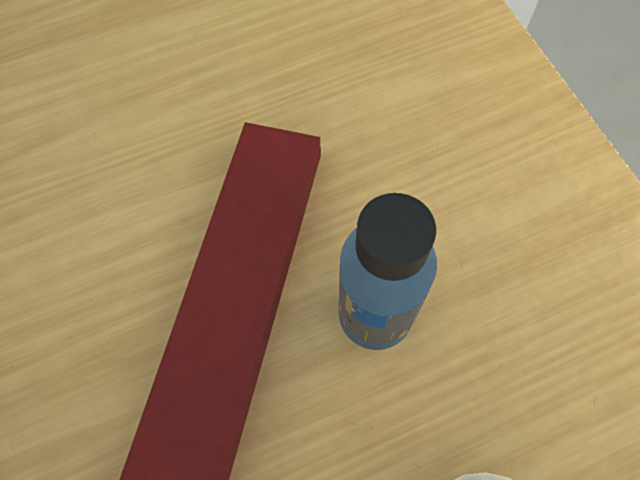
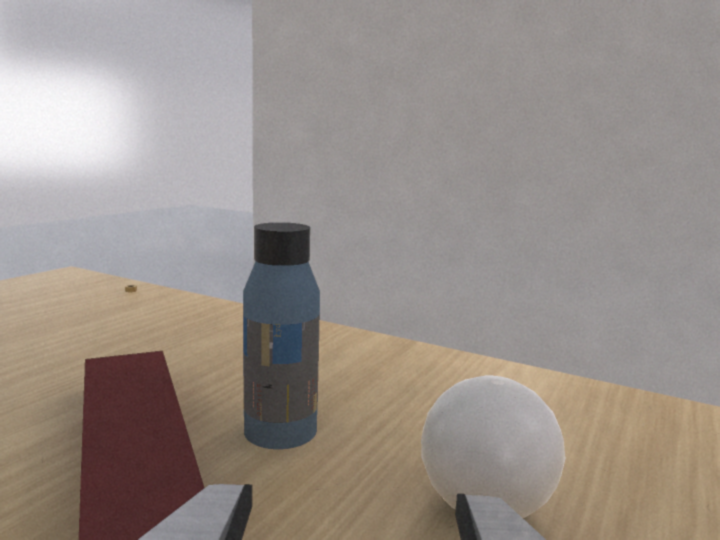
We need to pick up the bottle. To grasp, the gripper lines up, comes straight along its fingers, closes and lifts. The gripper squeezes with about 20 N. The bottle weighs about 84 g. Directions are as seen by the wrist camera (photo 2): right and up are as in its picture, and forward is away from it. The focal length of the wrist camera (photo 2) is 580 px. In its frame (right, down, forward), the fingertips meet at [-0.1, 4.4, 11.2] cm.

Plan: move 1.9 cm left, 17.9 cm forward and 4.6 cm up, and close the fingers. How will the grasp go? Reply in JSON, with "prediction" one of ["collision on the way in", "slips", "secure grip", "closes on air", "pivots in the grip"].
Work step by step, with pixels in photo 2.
Open fingertips: [281, 264] and [358, 268]
Their height above the table: 9.4 cm
Way in: a finger hits the bottle at [277, 273].
Answer: {"prediction": "collision on the way in"}
